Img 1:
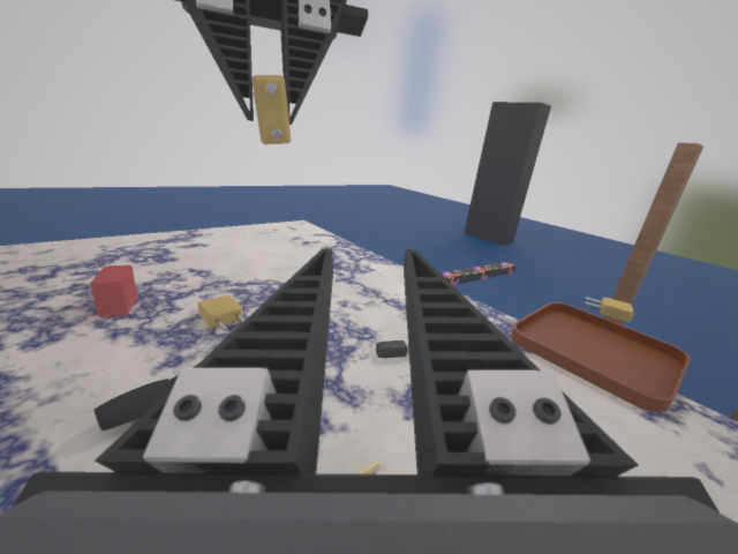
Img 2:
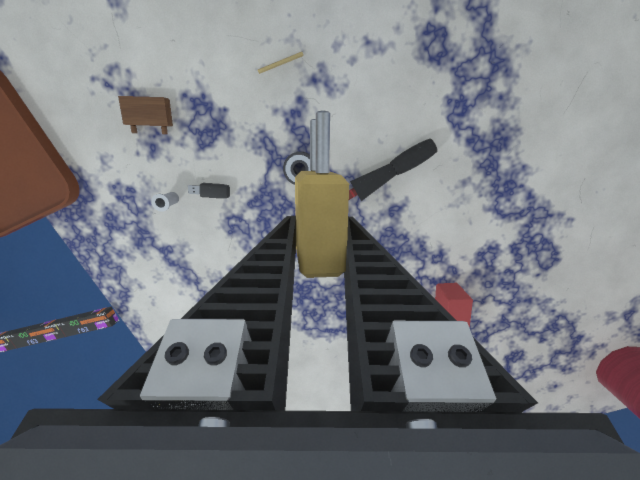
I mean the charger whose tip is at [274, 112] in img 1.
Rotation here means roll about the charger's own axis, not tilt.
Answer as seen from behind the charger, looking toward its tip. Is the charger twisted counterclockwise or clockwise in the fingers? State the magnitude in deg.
Clockwise, 7 degrees
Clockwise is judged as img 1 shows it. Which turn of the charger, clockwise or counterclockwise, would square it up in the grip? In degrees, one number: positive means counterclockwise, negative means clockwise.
-7
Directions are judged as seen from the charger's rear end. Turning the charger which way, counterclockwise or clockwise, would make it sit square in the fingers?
Counterclockwise
